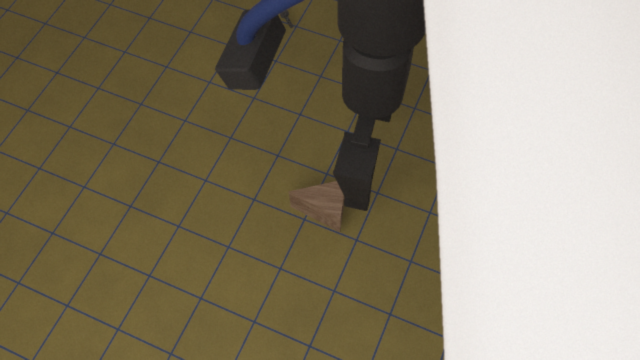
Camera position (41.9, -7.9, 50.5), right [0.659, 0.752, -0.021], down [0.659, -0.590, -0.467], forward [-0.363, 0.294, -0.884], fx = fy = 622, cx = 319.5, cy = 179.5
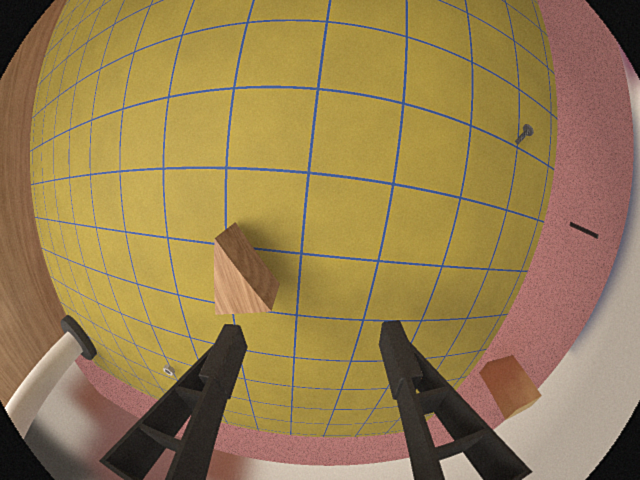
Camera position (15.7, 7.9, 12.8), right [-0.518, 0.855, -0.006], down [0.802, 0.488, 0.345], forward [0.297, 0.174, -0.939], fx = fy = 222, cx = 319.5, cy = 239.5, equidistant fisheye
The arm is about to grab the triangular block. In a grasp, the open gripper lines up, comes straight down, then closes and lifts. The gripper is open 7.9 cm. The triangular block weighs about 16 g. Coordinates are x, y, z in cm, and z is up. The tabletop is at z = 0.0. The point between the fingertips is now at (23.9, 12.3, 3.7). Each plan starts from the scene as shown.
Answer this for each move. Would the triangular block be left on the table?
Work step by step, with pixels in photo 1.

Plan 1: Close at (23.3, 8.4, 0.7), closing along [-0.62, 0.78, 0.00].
Open fingertips: (323, 235) and (338, 157)
Their height above the table: 0.7 cm
Way in: clear.
The fingers overlap it by 2.3 cm from their tips.
Width at the pads: 3.4 cm
Once gripped, the pads press on it head-on.
Weight: about 16 g
Center of mass: (325, 203), 0.3 cm horizontally from the middle of where it's gripped
The pads can hold that.
Answer: No.

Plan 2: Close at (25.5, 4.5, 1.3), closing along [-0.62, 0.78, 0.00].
Open fingertips: (305, 280) and (322, 195)
Their height above the table: 1.3 cm
Way in: a finger hits the triangular block at (317, 185).
Answer: Yes.
